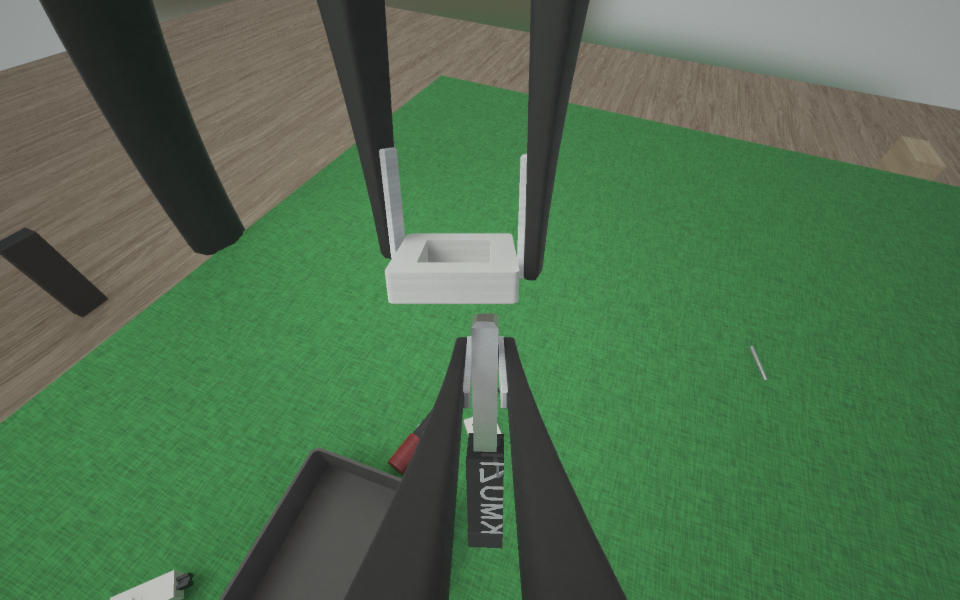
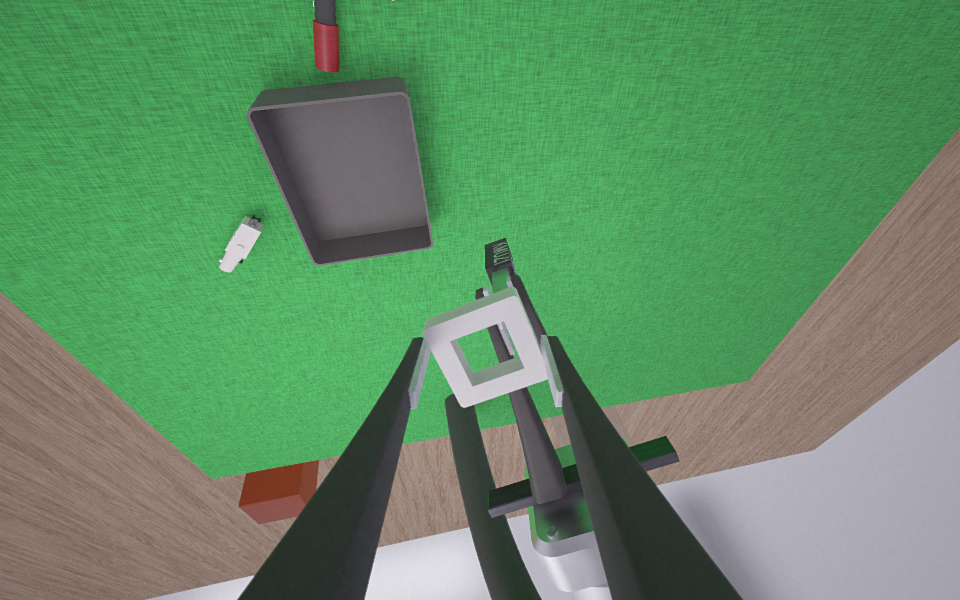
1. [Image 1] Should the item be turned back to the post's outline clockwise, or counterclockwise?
clockwise
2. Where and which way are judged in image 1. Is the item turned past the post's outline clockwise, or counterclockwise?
counterclockwise
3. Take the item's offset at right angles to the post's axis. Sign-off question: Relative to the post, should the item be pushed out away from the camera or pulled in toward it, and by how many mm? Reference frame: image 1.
In toward the camera, 0.9 mm
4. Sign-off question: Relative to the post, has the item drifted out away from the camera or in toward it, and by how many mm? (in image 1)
Out away from the camera, 0.9 mm
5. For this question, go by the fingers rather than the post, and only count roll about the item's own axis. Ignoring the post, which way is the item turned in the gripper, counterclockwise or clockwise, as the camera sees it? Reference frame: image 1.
It's turned counterclockwise in the gripper.
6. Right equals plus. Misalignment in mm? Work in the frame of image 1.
-7.7 mm
